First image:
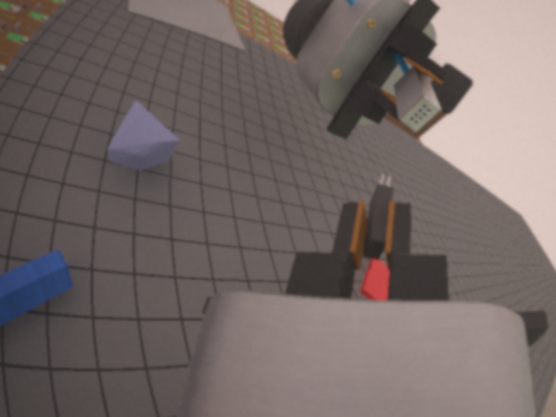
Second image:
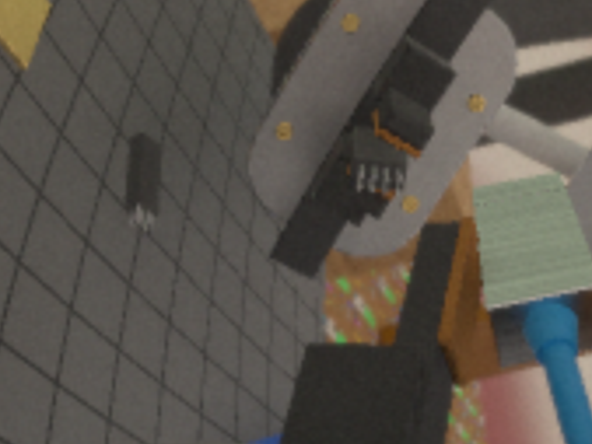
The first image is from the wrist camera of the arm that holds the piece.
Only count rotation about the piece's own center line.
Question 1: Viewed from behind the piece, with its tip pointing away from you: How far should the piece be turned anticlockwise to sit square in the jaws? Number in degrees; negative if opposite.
23
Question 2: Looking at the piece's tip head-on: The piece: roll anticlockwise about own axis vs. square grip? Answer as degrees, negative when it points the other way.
23
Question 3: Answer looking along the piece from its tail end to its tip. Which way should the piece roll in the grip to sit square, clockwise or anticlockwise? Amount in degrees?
23 deg anticlockwise
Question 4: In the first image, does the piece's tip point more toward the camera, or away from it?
Away
